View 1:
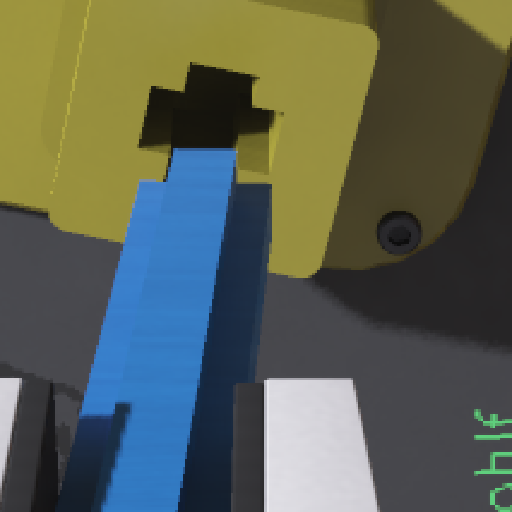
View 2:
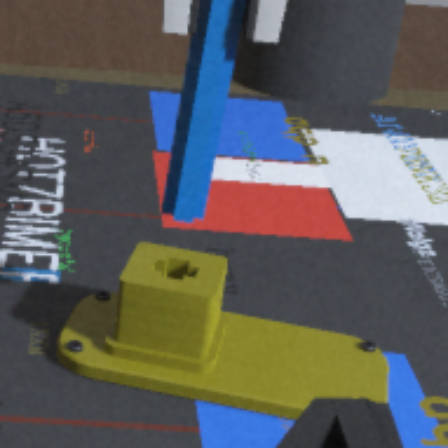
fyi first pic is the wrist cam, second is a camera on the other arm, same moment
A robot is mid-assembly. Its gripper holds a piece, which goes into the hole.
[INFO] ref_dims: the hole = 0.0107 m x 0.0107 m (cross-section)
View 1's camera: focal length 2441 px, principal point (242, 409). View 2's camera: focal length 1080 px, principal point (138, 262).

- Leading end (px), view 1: (205, 210)
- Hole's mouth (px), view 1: (210, 130)
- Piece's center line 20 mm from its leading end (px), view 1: (184, 324)
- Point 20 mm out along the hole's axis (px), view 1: (204, 242)
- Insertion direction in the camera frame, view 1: [0.01, -0.50, 0.86]
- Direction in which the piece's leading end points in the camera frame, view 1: [0.06, -0.45, 0.89]
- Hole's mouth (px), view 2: (175, 268)
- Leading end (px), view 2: (182, 212)
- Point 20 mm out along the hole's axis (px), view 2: (184, 190)
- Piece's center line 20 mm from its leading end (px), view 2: (197, 132)
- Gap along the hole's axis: 14.7 mm
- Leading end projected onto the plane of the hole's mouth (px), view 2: (175, 268)
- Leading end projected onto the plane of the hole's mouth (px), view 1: (210, 130)

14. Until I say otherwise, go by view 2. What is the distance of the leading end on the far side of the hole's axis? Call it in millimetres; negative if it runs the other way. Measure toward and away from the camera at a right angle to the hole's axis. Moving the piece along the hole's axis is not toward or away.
0.0

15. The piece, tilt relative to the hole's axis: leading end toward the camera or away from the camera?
Away

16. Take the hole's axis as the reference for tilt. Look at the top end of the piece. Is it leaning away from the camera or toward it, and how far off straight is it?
Toward the camera, 3 degrees

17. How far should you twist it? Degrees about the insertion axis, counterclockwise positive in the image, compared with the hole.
-12

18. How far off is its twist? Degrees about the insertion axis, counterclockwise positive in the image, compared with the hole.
+12
